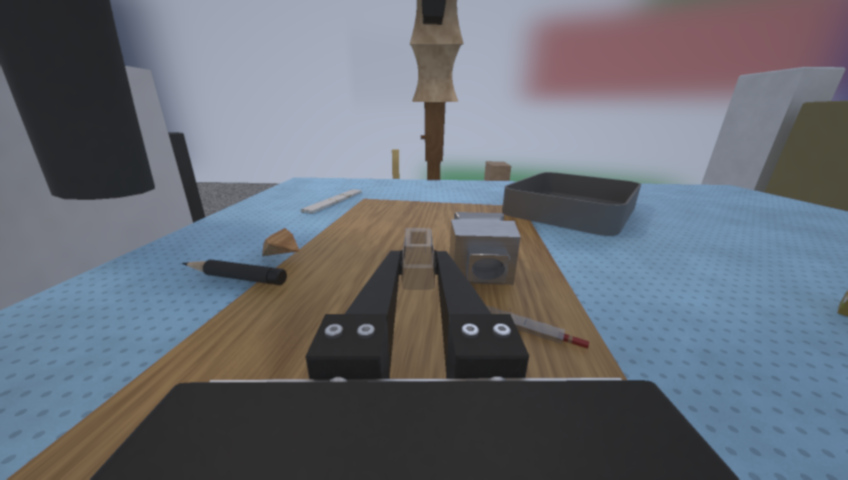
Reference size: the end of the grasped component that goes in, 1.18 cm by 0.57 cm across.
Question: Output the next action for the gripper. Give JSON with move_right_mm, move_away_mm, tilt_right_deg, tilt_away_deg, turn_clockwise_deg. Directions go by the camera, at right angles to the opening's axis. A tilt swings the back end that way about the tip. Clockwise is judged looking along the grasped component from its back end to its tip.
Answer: {"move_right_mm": -6.5, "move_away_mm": -3.9, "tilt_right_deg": 1, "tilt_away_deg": 2, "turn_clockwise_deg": -1}
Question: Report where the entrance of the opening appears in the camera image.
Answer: x=418, y=236
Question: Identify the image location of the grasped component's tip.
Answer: x=433, y=176
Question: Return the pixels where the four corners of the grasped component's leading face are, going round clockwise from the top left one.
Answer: x=427, y=172, x=438, y=172, x=439, y=180, x=427, y=180
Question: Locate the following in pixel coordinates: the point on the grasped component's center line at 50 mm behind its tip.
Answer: x=435, y=45
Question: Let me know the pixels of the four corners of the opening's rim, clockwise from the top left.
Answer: x=411, y=230, x=425, y=230, x=426, y=243, x=410, y=243
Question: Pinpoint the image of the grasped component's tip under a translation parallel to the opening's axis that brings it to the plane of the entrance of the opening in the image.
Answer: x=431, y=233
